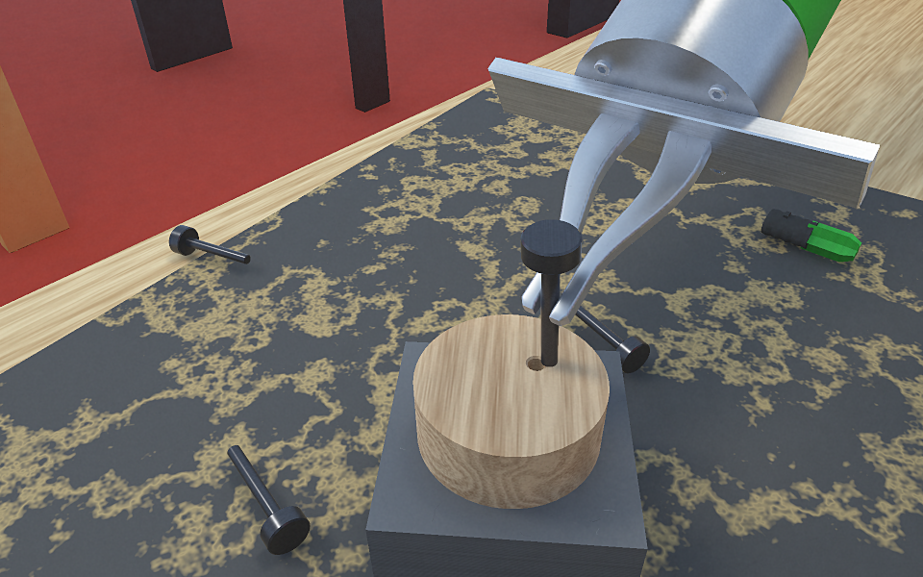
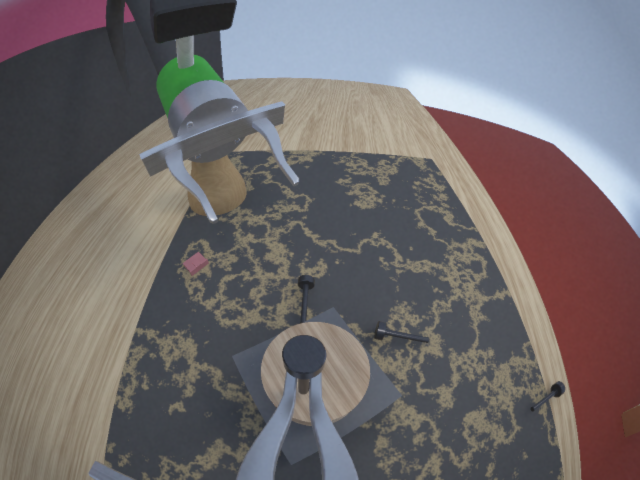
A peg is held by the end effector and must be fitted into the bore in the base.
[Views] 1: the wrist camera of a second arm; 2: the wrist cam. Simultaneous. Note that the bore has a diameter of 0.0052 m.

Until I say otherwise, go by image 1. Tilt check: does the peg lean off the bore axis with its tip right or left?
right
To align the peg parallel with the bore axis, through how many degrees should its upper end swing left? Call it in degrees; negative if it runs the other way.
-3
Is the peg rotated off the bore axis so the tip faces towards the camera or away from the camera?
away
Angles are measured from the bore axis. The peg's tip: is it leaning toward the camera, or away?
away
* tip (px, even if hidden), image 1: (549, 361)
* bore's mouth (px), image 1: (536, 363)
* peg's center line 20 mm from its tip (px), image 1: (550, 311)
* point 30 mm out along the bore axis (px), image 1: (542, 281)
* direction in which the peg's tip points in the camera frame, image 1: [0.07, 0.76, 0.64]
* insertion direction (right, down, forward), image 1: [0.02, 0.79, 0.61]
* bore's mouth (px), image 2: (309, 386)
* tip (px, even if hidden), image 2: (303, 390)
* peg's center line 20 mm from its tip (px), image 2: (303, 377)
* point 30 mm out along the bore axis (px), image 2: (309, 369)
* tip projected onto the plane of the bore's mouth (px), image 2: (303, 390)
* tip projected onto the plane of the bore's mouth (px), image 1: (549, 363)
